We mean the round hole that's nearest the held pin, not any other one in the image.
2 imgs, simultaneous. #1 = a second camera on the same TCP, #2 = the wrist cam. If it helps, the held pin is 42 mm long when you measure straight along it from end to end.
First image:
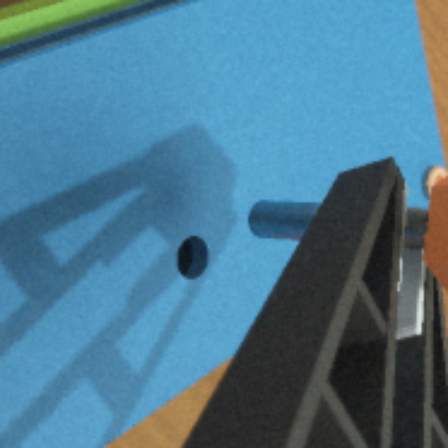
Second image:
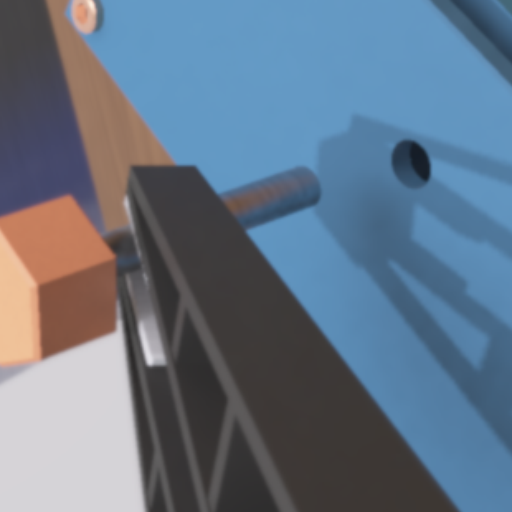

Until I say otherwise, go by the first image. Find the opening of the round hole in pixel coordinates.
(192, 257)

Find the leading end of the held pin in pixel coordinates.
(262, 219)

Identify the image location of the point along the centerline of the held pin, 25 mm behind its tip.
(417, 228)

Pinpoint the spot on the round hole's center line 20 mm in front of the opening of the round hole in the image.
(310, 268)

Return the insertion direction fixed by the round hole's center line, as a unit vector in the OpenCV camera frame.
[-0.86, -0.02, 0.51]

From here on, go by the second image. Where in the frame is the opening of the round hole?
(410, 164)

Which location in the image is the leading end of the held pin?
(305, 186)

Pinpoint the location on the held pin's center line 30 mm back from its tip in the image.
(87, 263)

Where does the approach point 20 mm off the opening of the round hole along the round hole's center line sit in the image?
(271, 206)

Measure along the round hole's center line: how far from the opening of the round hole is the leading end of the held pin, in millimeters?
10 mm

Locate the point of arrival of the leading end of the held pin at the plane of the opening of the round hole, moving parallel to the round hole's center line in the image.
(372, 166)

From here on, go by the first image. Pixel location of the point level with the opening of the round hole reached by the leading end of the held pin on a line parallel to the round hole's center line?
(204, 215)

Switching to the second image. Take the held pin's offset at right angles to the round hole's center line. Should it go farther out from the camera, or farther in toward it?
Farther in toward the camera, 6 mm.

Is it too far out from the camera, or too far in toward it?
Too far out from the camera, 6 mm.

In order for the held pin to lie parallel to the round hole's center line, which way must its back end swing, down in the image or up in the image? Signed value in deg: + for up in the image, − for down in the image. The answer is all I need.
2

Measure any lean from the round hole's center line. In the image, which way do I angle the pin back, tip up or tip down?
Tip down

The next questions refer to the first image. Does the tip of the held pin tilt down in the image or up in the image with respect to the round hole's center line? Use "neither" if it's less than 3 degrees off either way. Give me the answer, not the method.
neither
